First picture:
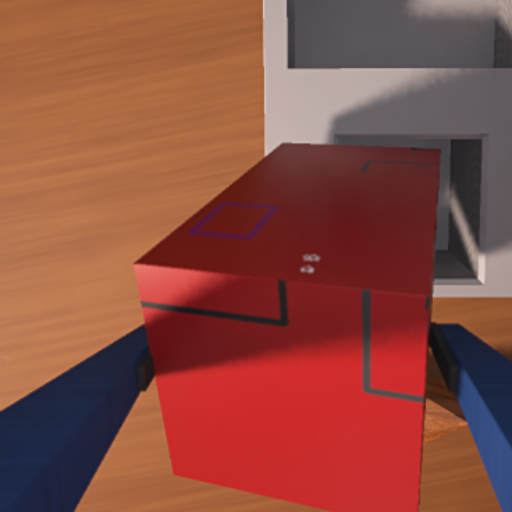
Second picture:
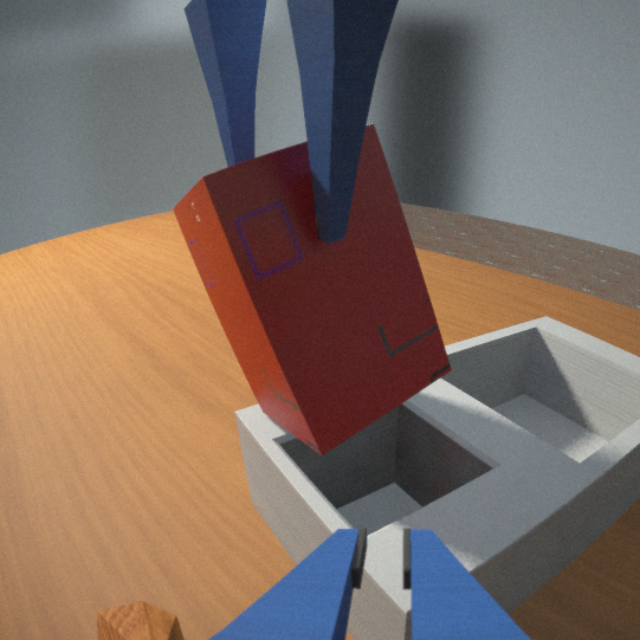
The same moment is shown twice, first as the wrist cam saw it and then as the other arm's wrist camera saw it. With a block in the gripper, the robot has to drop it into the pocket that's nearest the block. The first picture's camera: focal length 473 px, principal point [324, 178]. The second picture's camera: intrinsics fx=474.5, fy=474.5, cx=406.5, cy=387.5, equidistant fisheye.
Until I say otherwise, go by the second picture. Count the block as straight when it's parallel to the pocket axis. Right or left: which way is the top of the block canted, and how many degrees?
Left, 20 degrees

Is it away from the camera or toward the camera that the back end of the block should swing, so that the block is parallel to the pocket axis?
Toward

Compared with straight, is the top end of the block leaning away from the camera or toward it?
Away

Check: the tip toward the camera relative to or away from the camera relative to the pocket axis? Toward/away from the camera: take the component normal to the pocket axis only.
Away

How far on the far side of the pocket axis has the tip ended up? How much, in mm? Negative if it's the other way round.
17.8
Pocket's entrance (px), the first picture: [410, 210]
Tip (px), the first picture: [359, 218]
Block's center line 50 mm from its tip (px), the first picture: [326, 293]
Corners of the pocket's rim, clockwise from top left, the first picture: [338, 139], [484, 138], [479, 280], [338, 280]
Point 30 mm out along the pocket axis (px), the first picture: [426, 225]
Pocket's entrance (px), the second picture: [383, 453]
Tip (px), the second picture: [350, 393]
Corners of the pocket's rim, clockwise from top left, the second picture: [278, 440], [398, 397], [494, 464], [362, 533]
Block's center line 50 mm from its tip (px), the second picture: [301, 270]
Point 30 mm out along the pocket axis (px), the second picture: [385, 381]
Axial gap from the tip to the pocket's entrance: 15.0 mm
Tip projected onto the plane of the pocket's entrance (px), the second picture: [350, 425]
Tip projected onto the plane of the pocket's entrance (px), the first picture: [356, 211]

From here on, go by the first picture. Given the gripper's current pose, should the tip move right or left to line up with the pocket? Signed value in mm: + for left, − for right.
-21.7
